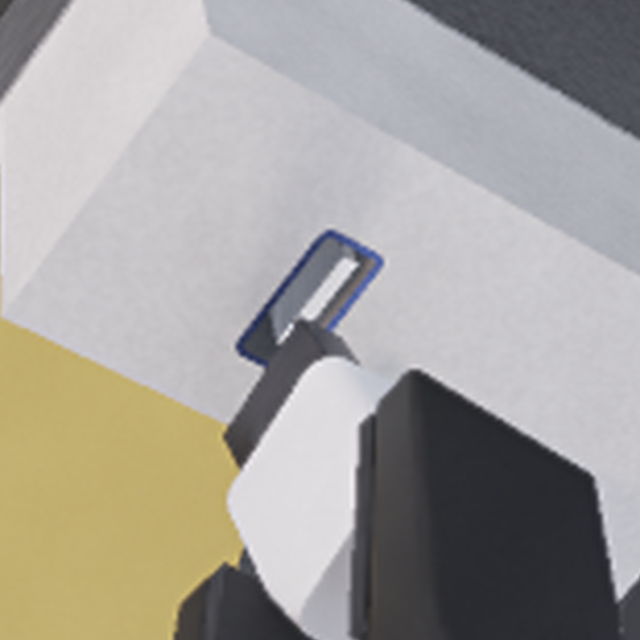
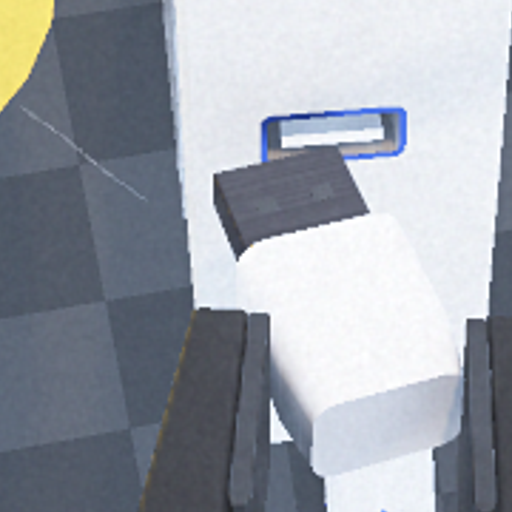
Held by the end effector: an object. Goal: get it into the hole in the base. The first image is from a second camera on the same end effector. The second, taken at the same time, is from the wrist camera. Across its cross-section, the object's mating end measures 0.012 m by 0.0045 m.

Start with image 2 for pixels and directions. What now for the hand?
Swing the object's back end 11.6 deg left and 2.0 deg closer to the camera, pivoting on its tip. Shift the object 6 mm right. Then slide it straight in.

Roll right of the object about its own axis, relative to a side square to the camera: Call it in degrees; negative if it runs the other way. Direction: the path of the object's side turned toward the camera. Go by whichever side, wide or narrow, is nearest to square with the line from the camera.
17.2
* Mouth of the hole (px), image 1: (309, 304)
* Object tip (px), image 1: (282, 386)
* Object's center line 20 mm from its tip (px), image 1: (349, 501)
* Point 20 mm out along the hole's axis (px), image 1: (346, 451)
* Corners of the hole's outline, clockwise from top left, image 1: (328, 234), (378, 261), (290, 372), (240, 347)
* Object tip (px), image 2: (275, 175)
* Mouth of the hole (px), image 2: (333, 136)
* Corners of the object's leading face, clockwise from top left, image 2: (212, 171), (337, 143), (336, 178), (213, 207)
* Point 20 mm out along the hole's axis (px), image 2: (363, 292)
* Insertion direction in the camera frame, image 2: [-0.15, -0.59, 0.80]
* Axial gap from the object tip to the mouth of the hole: 4 mm
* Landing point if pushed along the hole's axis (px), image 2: (271, 148)
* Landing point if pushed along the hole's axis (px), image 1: (276, 361)

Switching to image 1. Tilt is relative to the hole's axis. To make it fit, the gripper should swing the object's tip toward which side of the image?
Right

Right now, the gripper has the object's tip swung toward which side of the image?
Left
